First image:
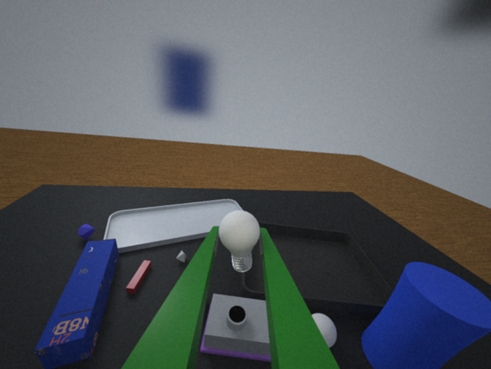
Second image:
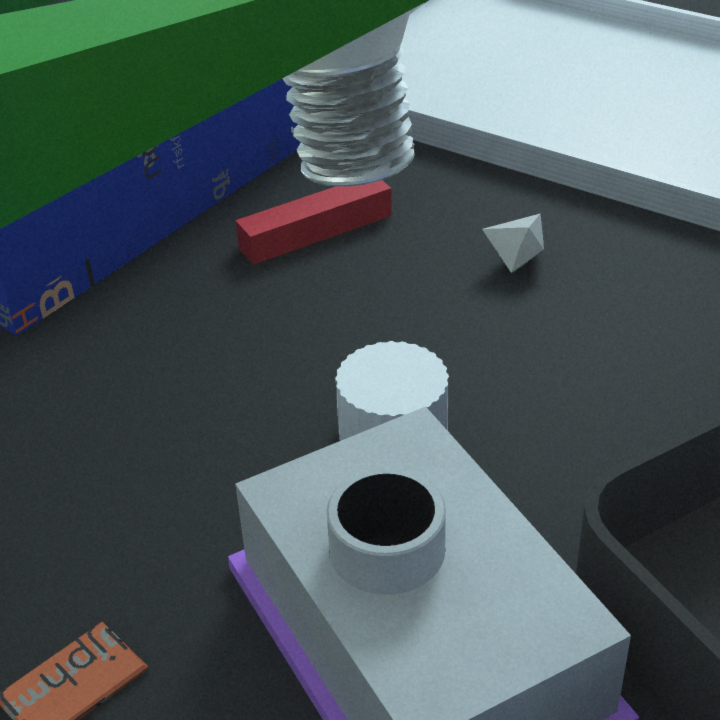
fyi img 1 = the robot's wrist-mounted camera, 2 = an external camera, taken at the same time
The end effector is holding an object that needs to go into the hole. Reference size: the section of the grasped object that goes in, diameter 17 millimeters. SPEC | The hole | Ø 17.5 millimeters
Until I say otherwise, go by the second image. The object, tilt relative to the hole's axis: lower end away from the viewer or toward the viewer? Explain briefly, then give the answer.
Lower end at (358, 163)
10 mm back along its center line: (347, 97)
If it were straight, that would be at (355, 101)
The difference has a component of 5.4 px away from the viewer
At about 3.53 px/mm, that's 5.4 / 3.53 = 1.5 mm
Its upper end leans asin(1.5 / 10) = 9° that way, so its lower end points toward the viewer
=> Toward
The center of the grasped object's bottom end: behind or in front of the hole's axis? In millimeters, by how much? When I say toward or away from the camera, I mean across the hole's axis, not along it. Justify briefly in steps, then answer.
The second image: lower end at (358, 163), hole at (386, 508)
The first image: lower end at (242, 264), hole at (237, 313)
Let g be the gap along the axis, d the offset away from the second image's camera, and s the offset to the right in the second image
s ≈ -2.7 mm
In the second image it looks 49.0 mm out along the axis: 0.68 g + 0.73 d + 0.01 s = 49.0
In the first image it looks -3.0 mm across the axis (right is positive): -0.92 d + 0.39 s = -3.0
Solving: g = 69.8 mm, d = 2.1 mm
=> Behind, 2.1 mm
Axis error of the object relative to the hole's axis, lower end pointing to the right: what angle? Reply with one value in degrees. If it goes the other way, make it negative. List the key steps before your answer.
Lower end at (358, 163)
10 mm back along its center line: (347, 97)
If it were straight, that would be at (355, 101)
The difference has a component of 8.0 px to the left
At about 7.24 px/mm, that's 8.0 / 7.24 = 1.1 mm
Its upper end leans asin(1.1 / 10) = 6° that way, so its lower end points to the right
=> +6
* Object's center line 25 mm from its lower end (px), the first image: (240, 242)
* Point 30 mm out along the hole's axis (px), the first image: (240, 294)
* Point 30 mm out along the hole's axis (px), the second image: (382, 382)
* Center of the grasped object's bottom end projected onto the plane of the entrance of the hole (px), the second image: (370, 500)
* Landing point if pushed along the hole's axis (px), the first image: (234, 314)
